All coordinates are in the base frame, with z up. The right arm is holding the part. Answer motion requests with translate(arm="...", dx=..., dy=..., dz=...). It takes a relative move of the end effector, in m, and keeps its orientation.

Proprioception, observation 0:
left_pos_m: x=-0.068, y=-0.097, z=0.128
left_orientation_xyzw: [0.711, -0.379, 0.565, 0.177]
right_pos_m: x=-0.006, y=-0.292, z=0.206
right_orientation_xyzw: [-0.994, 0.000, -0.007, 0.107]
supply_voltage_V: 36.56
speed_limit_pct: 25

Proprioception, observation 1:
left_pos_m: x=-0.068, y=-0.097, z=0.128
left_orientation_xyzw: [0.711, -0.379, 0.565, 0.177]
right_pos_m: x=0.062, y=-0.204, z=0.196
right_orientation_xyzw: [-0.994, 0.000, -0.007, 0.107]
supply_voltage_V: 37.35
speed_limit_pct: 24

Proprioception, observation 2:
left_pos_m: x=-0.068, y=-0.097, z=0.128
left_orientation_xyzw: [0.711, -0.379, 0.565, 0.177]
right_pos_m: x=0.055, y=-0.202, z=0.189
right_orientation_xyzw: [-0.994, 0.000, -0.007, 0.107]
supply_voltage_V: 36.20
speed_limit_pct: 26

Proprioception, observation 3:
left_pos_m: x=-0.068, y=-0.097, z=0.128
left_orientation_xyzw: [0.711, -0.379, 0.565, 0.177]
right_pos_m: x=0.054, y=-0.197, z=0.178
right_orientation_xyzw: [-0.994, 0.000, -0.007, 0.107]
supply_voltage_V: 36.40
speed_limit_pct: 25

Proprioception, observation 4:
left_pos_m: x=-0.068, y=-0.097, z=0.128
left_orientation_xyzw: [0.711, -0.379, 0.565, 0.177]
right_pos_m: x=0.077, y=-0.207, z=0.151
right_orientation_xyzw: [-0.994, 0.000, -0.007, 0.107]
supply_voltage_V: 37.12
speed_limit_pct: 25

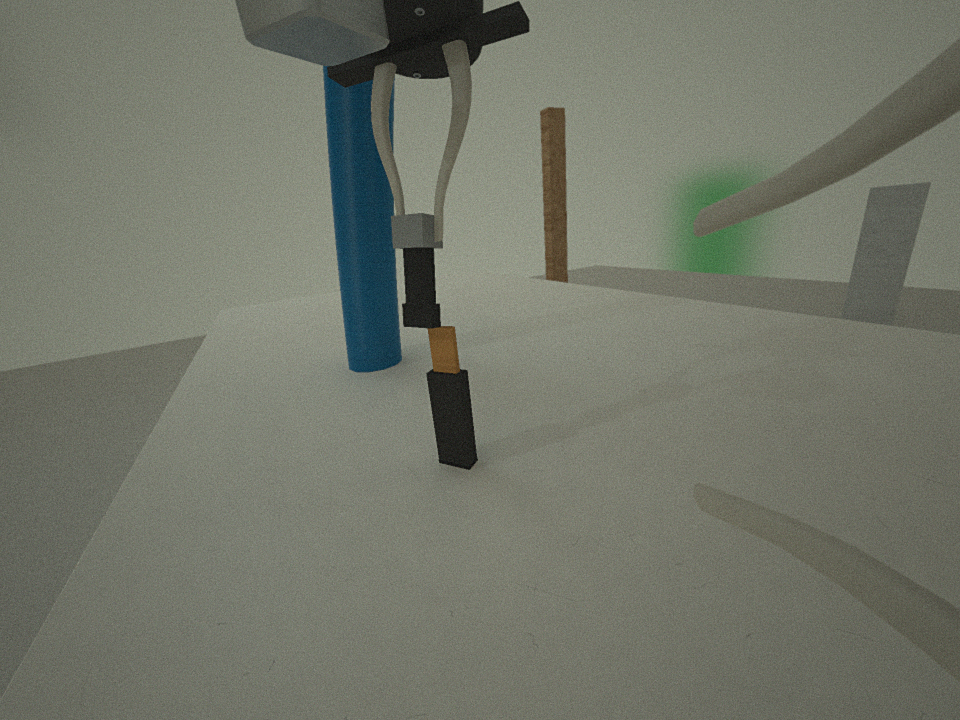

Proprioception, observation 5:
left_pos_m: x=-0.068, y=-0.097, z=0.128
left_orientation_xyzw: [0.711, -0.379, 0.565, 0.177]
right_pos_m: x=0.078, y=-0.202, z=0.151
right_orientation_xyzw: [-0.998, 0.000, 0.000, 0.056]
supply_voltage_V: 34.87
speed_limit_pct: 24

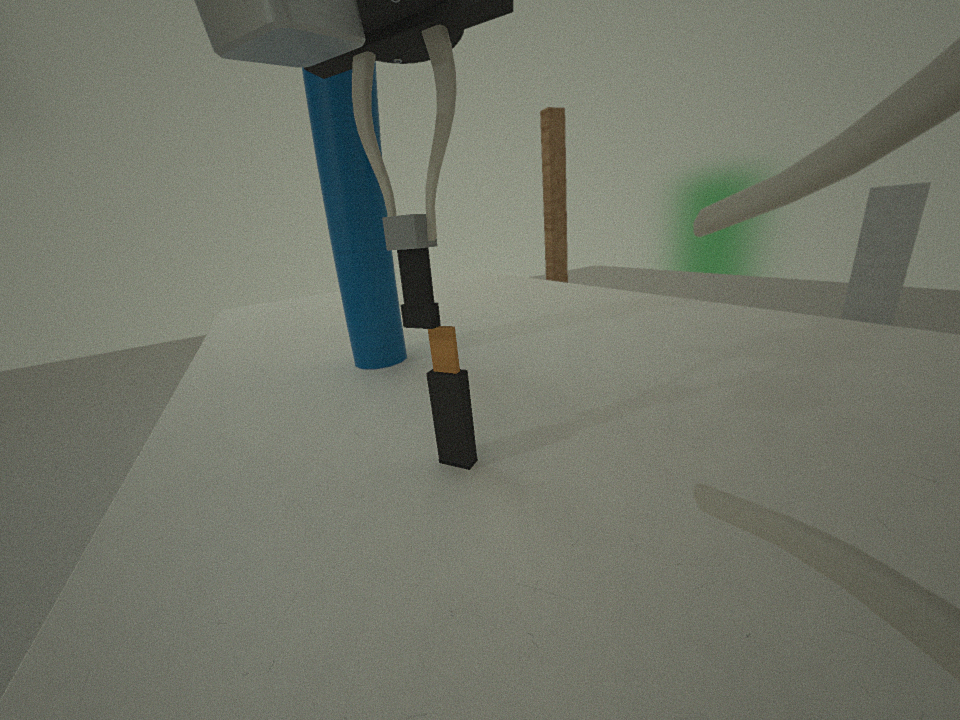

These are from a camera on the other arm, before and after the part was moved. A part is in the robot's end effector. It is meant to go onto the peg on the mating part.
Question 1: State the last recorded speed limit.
24%
